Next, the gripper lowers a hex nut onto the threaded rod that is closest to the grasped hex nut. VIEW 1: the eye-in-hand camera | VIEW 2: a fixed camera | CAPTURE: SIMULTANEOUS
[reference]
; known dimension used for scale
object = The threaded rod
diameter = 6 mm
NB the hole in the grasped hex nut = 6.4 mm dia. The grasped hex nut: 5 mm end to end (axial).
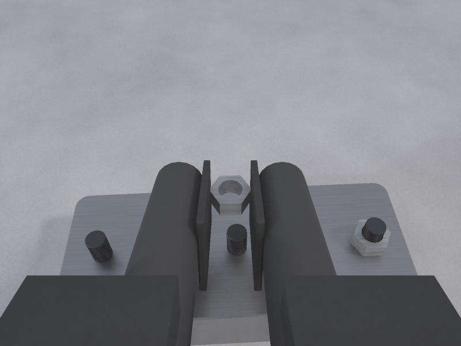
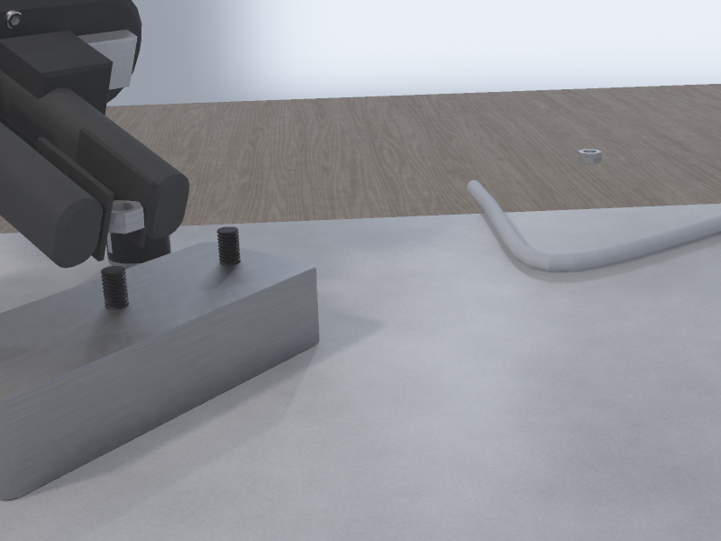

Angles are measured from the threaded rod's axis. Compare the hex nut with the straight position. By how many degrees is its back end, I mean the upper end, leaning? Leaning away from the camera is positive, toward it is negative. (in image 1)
+4°
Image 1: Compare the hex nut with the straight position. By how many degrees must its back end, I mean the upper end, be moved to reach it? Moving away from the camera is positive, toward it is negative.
-4°
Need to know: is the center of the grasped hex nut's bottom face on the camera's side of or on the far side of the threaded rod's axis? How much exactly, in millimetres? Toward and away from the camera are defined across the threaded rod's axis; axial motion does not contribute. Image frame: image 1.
Far side, 3 mm
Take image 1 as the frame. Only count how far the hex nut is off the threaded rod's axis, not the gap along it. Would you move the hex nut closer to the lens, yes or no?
Yes
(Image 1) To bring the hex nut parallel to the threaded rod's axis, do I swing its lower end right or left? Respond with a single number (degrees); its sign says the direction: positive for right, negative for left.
1
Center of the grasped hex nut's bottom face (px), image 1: (230, 201)
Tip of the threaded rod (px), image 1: (236, 232)
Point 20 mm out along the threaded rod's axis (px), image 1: (237, 189)
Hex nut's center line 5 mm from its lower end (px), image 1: (230, 189)
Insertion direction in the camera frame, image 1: [0.01, 0.64, 0.77]
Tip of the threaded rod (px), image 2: (112, 269)
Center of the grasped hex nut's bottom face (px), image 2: (122, 227)
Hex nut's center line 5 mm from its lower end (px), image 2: (120, 207)
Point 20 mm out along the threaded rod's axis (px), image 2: (104, 189)
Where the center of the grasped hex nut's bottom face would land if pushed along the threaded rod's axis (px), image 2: (126, 269)
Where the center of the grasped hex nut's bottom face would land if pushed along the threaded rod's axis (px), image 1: (230, 223)
